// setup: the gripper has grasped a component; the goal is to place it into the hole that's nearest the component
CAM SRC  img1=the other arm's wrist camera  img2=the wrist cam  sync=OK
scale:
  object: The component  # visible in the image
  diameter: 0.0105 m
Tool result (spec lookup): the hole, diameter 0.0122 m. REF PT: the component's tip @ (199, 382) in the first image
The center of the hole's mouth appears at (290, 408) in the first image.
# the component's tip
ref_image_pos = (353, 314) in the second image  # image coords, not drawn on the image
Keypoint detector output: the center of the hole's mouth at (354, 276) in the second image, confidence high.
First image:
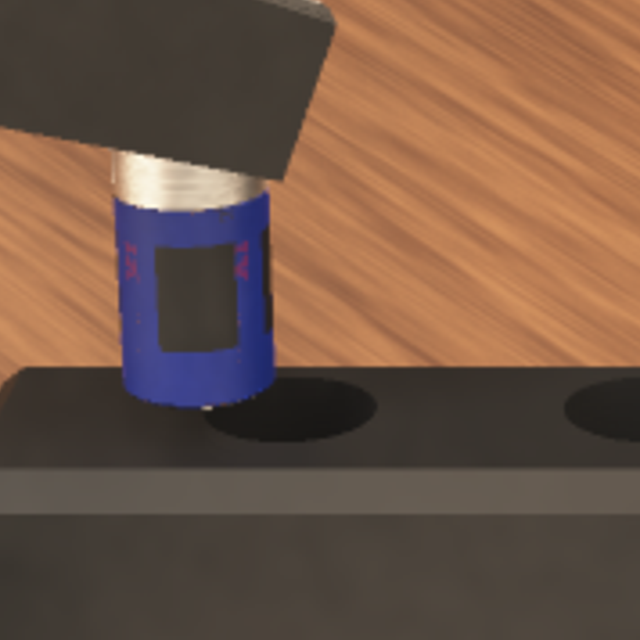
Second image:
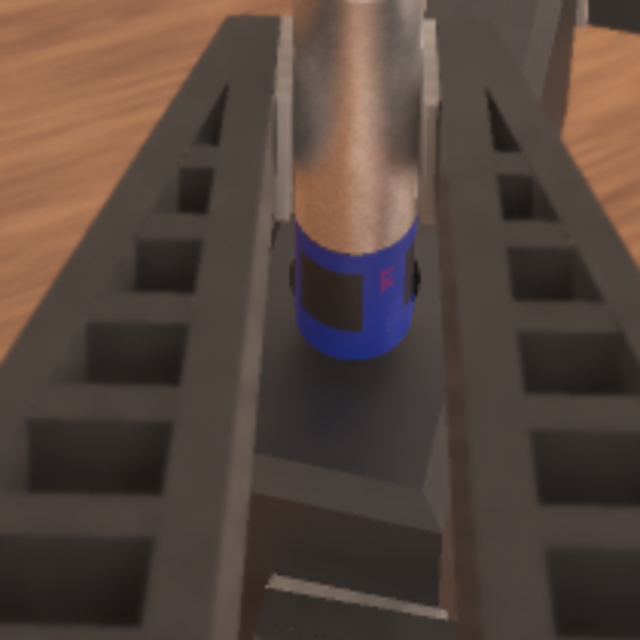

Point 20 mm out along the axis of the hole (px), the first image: (281, 136)
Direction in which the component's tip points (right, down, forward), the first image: [0.00, 0.95, 0.30]
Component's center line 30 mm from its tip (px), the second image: (357, 75)
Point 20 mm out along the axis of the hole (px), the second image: (357, 125)
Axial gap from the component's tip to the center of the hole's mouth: 2.5 mm
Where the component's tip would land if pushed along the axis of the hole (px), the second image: (353, 332)
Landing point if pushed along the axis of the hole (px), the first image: (201, 415)

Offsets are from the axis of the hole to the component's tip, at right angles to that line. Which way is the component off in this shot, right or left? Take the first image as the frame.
It's off to the left.

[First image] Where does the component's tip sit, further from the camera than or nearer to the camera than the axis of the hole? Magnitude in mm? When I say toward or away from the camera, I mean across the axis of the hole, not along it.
Nearer, 0.5 mm
